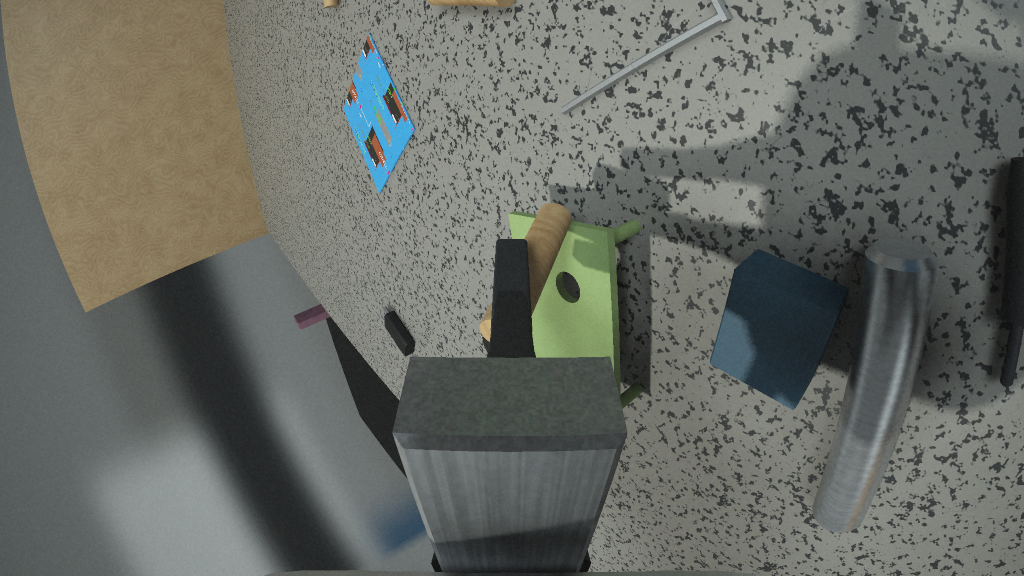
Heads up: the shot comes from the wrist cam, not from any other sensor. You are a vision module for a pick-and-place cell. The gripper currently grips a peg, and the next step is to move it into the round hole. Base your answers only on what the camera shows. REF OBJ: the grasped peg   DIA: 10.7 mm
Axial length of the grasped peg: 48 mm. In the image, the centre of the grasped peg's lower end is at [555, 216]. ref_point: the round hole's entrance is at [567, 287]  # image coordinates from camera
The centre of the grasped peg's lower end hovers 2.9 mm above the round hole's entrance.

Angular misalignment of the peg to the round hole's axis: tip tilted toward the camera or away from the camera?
Away
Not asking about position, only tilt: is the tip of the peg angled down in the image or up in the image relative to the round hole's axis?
Up
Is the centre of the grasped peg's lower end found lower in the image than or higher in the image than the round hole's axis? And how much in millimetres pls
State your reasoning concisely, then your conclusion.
Tip at [555, 216], round hole at [567, 287]
Gap along the axis ≈ 2.9 mm
Pushed straight in, it lands at [561, 214]
Its miss has a component of 69.0 px up in the image
Scale that way ≈ 3.04 px/mm
Offset = 69.0 / 3.04 = 22.7 mm
Answer: Higher, 22.7 mm
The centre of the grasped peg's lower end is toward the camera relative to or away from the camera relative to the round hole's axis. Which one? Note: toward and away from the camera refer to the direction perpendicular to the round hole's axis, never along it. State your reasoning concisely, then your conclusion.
Tip at [555, 216], round hole at [567, 287]
Gap along the axis ≈ 2.9 mm
Pushed straight in, it lands at [561, 214]
Its miss has a component of 25.2 px toward the camera
Scale that way ≈ 1.97 px/mm
Offset = 25.2 / 1.97 = 12.8 mm
Answer: Toward
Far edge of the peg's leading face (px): [544, 224]
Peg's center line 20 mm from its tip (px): [535, 258]
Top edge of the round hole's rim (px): [560, 272]
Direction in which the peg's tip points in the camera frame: [0.34, -0.69, 0.63]
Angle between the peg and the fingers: 24°
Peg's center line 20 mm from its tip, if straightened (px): [506, 235]
